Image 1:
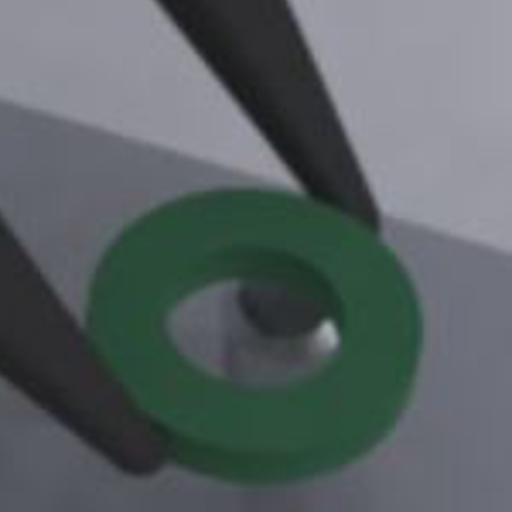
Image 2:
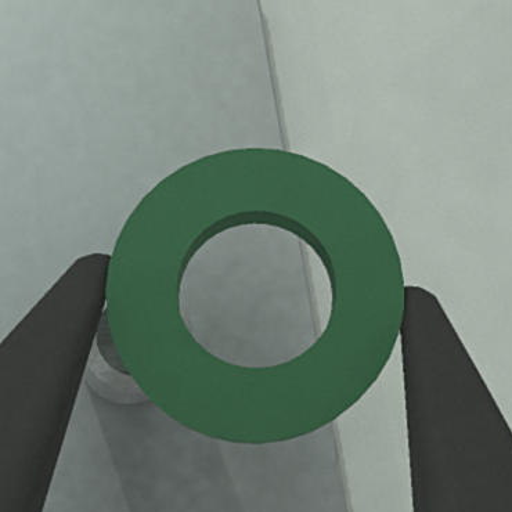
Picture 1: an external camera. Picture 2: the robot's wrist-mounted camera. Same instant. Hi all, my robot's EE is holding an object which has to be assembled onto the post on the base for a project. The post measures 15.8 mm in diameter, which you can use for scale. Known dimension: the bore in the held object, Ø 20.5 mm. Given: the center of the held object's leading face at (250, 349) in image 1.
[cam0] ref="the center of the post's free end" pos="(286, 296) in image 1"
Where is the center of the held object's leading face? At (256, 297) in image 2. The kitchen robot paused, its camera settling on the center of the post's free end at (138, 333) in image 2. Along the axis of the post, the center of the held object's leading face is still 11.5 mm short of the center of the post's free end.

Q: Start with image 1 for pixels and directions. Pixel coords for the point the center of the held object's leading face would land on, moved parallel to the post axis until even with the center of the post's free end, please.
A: (251, 402)
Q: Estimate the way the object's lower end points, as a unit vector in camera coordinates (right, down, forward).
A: [-0.07, 0.75, 0.66]
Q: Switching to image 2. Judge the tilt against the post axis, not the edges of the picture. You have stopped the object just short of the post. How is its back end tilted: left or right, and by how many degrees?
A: Left, 9°
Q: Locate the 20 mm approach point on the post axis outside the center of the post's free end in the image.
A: (150, 308)
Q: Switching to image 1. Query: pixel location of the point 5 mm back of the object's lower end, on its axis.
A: (254, 321)
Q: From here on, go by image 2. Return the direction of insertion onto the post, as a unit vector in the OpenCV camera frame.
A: [-0.24, 0.30, 0.92]
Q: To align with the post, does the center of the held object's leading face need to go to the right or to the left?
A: Left
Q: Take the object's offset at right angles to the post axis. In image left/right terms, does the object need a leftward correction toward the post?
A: Yes
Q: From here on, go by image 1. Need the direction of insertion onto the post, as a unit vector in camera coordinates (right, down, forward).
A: [0.03, 0.66, 0.75]
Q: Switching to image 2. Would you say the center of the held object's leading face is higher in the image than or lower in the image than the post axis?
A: Higher
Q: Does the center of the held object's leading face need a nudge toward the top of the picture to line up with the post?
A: No
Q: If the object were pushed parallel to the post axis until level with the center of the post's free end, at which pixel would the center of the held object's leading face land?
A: (241, 312)
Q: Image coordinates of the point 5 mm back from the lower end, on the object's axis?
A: (256, 289)
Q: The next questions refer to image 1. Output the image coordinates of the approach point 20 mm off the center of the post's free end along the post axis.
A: (286, 201)
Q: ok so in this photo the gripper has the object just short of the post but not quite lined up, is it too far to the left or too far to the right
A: too far to the left
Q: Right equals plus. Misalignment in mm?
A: -4.3 mm
